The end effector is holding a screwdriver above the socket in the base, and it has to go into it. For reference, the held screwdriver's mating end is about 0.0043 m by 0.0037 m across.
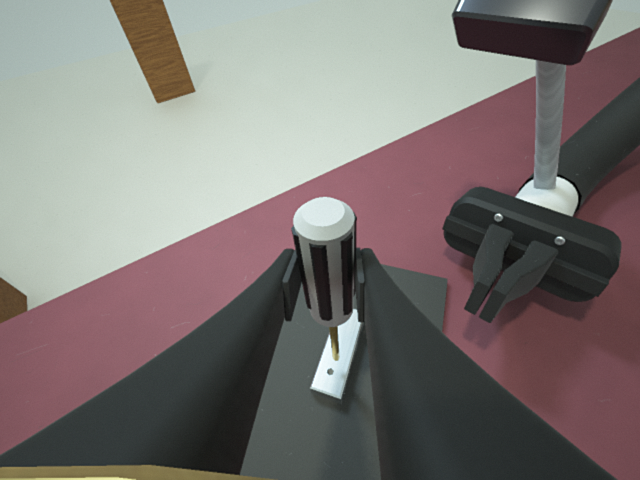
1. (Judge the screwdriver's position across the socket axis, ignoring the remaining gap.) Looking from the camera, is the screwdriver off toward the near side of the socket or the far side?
Far side
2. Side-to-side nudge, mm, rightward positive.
-4.3 mm
